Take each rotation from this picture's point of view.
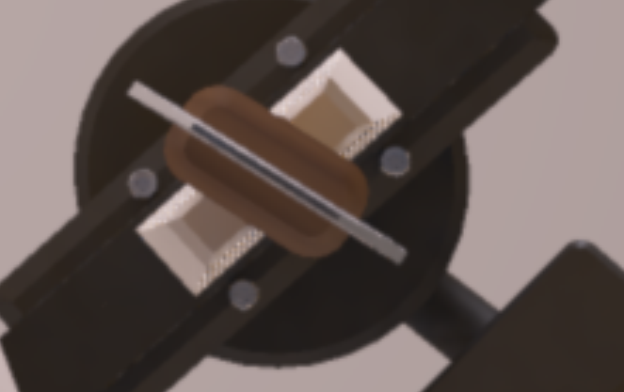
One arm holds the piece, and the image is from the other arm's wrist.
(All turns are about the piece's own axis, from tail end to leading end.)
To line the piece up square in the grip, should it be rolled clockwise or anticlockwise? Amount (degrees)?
15 deg clockwise
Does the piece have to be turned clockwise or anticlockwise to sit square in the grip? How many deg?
15 deg clockwise
